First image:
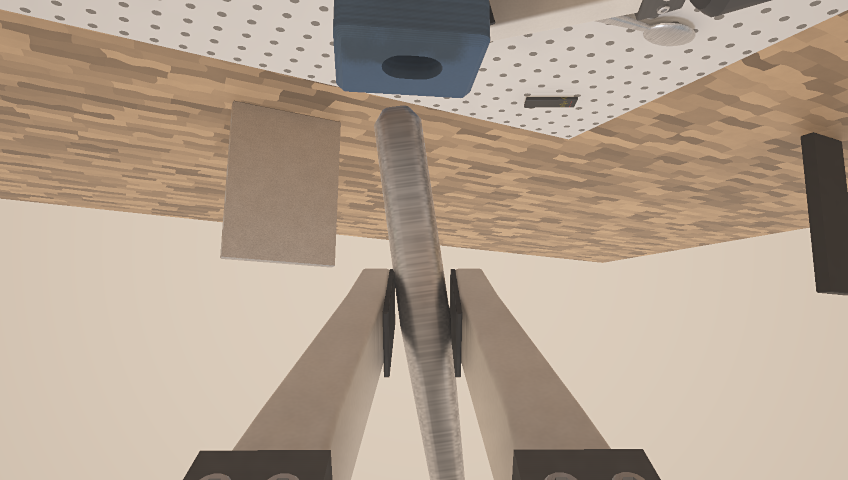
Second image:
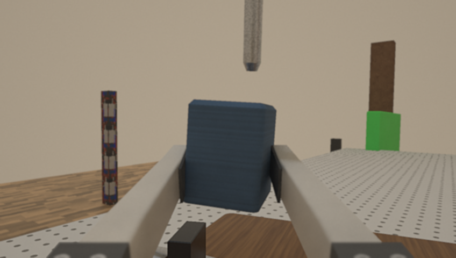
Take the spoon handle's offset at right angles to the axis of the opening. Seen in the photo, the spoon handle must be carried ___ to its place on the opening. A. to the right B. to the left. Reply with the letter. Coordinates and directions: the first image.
A
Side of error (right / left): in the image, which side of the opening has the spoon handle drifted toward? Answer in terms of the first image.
Left
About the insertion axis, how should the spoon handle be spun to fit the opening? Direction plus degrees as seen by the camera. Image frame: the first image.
CW 7°
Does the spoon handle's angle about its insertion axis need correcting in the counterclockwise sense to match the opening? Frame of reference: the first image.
No.
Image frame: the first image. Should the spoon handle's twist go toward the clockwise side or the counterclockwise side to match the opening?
clockwise
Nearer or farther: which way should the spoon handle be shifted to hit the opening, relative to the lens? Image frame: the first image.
Farther
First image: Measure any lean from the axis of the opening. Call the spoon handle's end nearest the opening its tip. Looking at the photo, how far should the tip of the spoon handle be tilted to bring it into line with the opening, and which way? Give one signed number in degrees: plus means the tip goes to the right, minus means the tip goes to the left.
8°
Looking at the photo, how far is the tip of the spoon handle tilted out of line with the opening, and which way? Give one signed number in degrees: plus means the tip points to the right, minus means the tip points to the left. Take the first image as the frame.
-8°
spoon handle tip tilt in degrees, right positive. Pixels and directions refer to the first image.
-8
